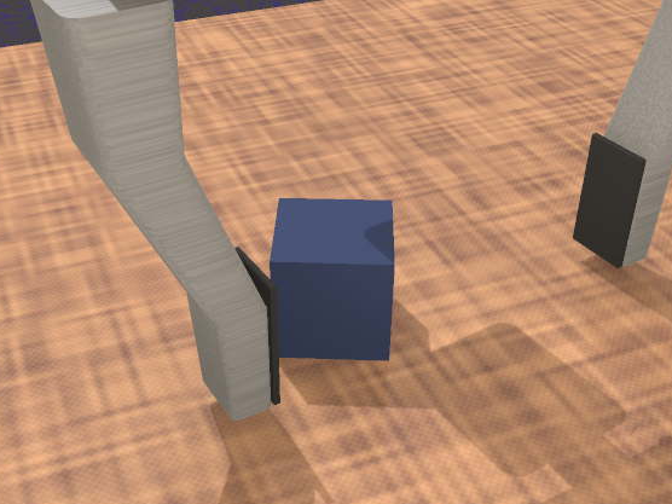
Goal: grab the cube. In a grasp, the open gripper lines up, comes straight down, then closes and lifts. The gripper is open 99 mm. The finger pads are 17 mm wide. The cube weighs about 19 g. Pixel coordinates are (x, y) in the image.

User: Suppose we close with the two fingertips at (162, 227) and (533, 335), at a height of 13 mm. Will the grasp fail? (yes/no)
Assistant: no
